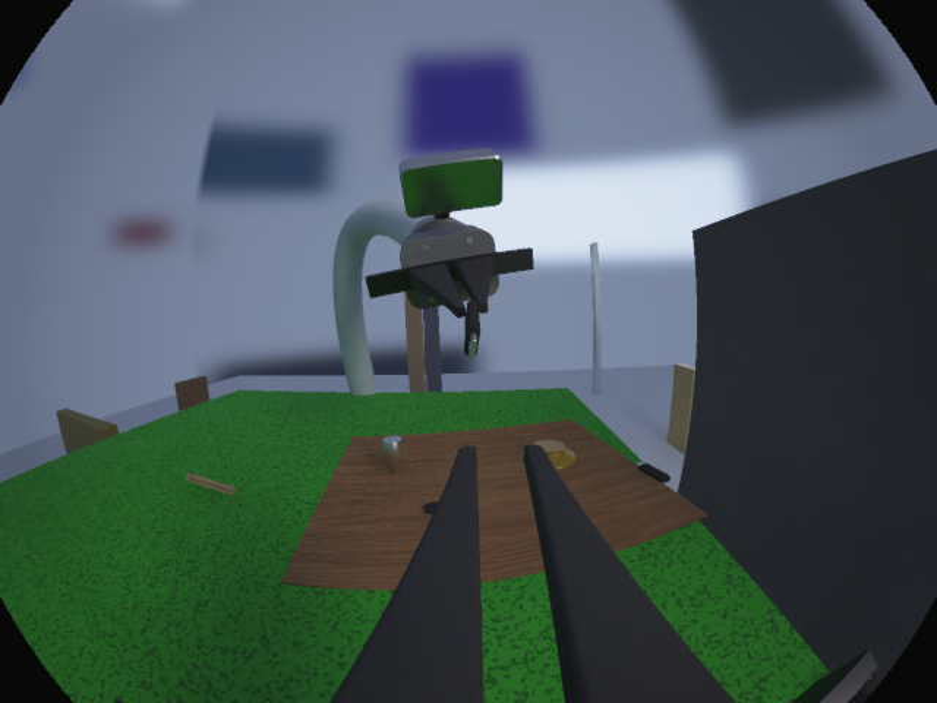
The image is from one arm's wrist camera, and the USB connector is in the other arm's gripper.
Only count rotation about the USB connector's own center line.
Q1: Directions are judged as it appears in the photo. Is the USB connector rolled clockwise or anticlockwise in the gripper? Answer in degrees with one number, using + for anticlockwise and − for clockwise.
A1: -16

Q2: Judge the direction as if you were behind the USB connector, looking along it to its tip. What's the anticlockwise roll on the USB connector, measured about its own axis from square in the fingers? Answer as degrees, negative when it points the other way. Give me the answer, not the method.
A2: 16

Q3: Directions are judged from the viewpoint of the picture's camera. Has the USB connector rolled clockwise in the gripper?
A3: yes
